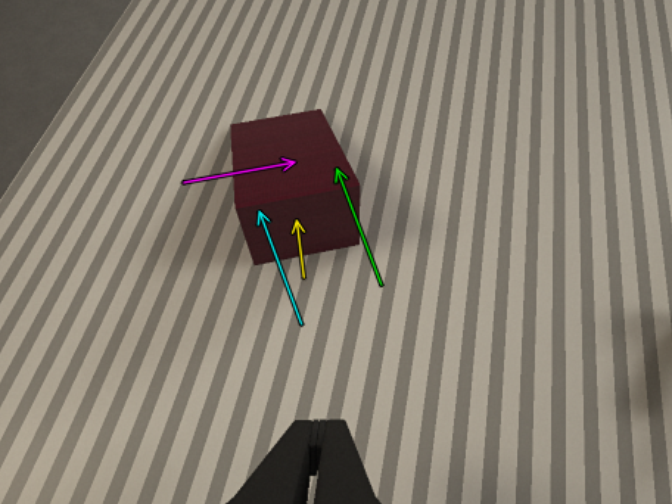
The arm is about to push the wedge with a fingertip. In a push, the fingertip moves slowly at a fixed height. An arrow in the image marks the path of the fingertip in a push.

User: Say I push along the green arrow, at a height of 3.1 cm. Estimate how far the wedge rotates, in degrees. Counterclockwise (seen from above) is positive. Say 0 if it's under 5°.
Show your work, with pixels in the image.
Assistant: The push goes from [381, 285] to [337, 169].
In the image, it goes mostly up.
The center of mass is at [292, 182]. Projected to the push's height, it's at [288, 158].
The push's line passes right of the center of mass.
Pushing up, right of the center of mass, turns it counterclockwise.
Answer: 14
